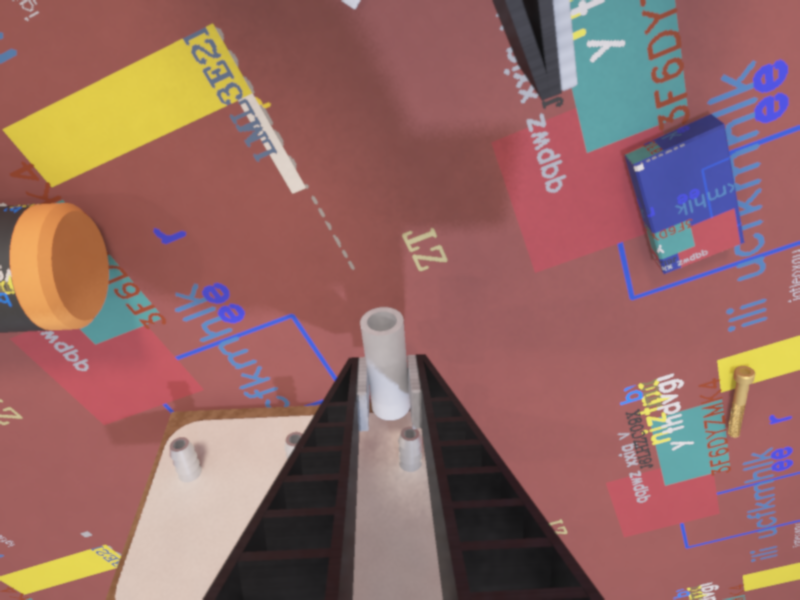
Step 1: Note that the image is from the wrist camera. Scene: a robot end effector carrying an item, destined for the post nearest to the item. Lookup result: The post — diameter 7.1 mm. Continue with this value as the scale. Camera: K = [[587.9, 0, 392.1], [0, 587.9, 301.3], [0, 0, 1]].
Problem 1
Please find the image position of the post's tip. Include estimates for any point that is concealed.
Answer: [410, 433]
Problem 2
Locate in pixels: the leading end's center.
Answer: [391, 405]
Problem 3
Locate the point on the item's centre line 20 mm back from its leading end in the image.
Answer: [385, 355]
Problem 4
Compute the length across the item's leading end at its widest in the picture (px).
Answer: 38
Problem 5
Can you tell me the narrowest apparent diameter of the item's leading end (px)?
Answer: 29
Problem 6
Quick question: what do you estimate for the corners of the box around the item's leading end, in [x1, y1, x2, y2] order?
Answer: [372, 391, 410, 420]
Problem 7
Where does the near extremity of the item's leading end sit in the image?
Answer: [391, 420]
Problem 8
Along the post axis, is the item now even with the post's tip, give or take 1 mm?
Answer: No
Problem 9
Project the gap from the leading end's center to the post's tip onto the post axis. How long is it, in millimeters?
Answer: 11.3 mm
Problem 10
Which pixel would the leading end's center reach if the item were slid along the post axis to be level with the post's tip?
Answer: [392, 432]
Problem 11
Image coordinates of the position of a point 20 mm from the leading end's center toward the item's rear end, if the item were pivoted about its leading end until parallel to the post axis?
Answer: [389, 353]
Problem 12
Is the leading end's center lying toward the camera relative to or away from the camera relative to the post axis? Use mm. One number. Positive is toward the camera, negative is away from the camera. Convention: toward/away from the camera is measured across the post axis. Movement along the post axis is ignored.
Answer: -0.6
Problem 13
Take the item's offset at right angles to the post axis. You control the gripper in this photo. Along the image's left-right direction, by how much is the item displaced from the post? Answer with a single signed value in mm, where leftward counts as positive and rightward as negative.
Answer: +5.2 mm
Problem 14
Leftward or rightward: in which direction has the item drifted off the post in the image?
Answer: Leftward
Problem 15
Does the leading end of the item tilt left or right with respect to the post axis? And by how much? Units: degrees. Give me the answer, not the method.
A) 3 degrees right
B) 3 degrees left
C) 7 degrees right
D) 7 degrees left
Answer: A
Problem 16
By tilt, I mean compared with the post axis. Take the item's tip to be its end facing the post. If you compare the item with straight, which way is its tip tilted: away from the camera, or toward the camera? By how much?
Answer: Away from the camera, 2 degrees
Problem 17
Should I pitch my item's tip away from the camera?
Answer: No.
